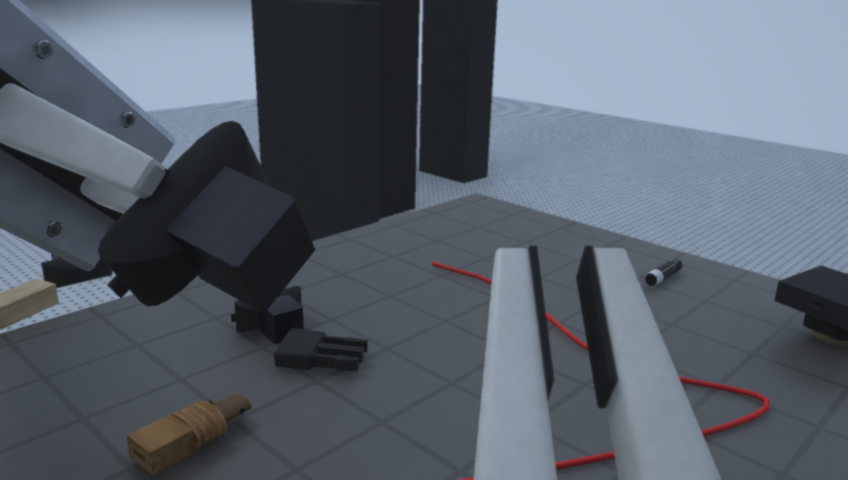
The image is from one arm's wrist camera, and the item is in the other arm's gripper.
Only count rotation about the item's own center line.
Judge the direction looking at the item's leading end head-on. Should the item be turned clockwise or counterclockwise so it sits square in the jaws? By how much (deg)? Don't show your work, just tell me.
14° counterclockwise
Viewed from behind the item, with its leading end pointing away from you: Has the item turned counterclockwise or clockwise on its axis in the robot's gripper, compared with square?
counterclockwise
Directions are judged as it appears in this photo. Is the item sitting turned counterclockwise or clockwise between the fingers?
clockwise
